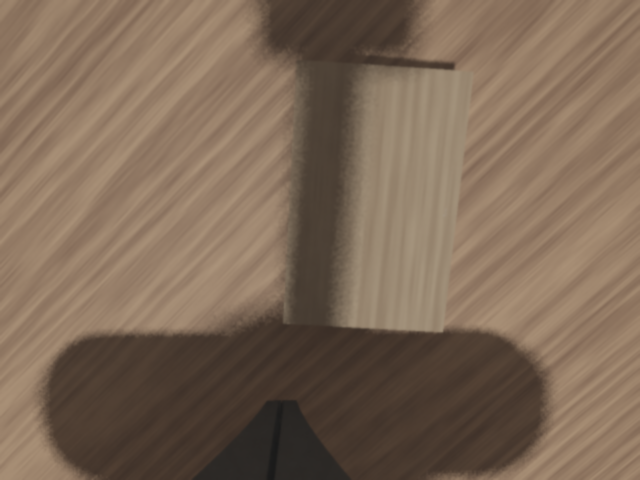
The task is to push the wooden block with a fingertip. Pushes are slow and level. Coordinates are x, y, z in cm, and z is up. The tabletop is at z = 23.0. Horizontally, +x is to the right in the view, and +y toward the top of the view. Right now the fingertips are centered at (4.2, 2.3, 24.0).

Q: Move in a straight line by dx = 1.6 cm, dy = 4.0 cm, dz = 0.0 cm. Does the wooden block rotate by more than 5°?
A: No
